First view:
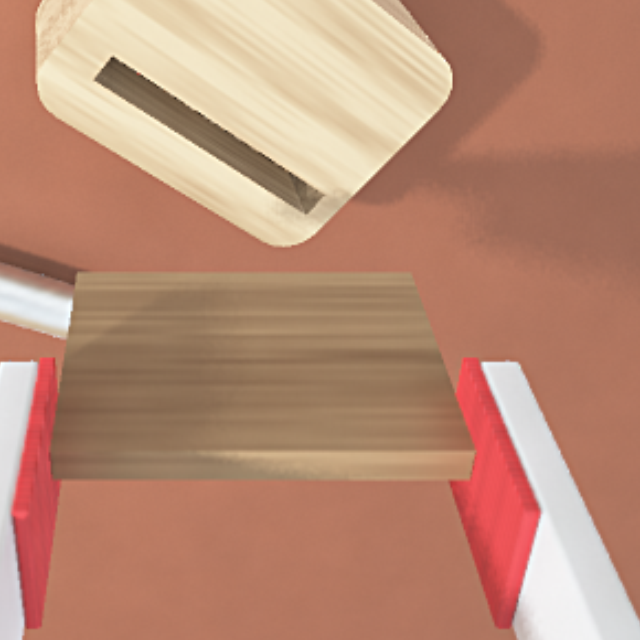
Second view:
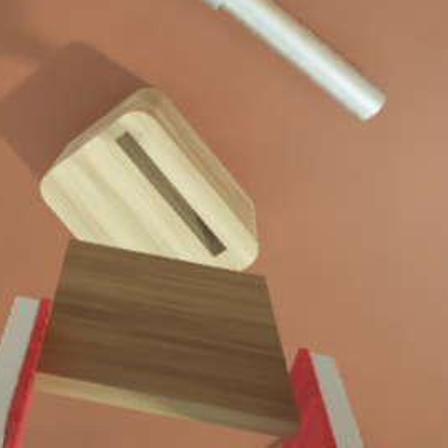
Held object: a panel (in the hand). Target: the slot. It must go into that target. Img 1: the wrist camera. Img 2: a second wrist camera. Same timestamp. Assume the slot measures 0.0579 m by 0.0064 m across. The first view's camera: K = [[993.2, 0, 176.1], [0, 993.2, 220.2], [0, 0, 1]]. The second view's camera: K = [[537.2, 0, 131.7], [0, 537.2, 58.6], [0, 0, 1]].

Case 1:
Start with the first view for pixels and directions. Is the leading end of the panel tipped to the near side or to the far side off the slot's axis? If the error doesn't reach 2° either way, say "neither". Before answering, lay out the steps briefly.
Leading end at (243, 284)
30 mm back along its center line: (255, 400)
If it were straight, that would be at (279, 411)
The difference has a component of 15.9 px to the near side
At about 4.71 px/mm, that's 15.9 / 4.71 = 3.4 mm
Its rear end leans asin(3.4 / 30) = 7° that way, so its leading end points to the far side
Answer: far side

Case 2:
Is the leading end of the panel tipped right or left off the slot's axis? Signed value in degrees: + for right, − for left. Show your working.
Leading end at (243, 284)
30 mm back along its center line: (255, 400)
If it were straight, that would be at (279, 411)
The difference has a component of 20.0 px left
At about 6.83 px/mm, that's 20.0 / 6.83 = 2.9 mm
Its rear end leans asin(2.9 / 30) = 6° that way, so its leading end points right
Answer: 6

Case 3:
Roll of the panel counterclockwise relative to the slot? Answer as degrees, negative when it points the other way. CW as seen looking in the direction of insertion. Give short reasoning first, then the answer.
Across its leading end, its midline runs from (78, 284) to (408, 284)
Matched to the slot, that would run from (110, 194) to (363, 364)
So it's rolled about 38° counterclockwise
Answer: 38

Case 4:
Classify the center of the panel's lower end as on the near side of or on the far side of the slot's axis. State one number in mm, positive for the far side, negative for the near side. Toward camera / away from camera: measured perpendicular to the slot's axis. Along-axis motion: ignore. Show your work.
The first view: leading end at (243, 284), slot at (215, 140)
The second view: leading end at (165, 263), slot at (171, 195)
Let g be the gap along the axis, d the offset away from the first view's camera, and s the offset to the right in the first view
s ≈ -2.6 mm
In the first view it looks 24.8 mm out along the axis: 0.53 g + 0.85 d + 0.01 s = 24.8
In the second view it looks 19.1 mm out along the axis: 0.47 g - 0.86 d + 0.2 s = 19.1
Solving: g = 44.5 mm, d = 1.5 mm
Answer: 1.5
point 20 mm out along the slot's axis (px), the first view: (232, 194)
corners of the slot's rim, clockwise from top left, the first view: (112, 55), (325, 195), (305, 215), (92, 79)
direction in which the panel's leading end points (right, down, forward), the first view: [0.00, -0.51, 0.86]
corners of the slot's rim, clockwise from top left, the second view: (114, 140), (127, 130), (227, 249), (213, 257)
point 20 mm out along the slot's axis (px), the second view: (165, 223)
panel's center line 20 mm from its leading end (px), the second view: (165, 319)
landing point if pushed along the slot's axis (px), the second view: (178, 191)
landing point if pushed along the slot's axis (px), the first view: (205, 150)

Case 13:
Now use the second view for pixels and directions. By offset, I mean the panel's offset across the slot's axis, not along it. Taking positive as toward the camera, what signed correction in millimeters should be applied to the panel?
-2.0 mm

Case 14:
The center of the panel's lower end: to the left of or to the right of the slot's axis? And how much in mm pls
2.2 mm right

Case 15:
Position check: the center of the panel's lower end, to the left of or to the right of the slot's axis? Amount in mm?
2.2 mm right
